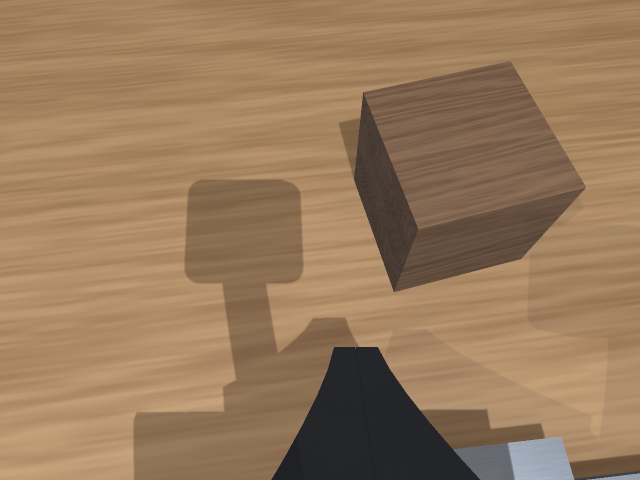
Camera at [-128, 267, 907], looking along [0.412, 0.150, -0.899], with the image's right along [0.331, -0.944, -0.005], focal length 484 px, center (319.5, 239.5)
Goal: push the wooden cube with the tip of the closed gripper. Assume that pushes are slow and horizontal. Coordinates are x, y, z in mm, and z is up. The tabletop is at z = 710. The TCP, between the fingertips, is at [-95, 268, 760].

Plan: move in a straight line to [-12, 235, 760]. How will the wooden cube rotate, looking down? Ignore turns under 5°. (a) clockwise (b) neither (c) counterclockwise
c

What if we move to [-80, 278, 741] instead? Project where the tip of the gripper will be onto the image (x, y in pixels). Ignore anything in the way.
[338, 323]

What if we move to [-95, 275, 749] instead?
[331, 360]

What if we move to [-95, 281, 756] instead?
[313, 350]
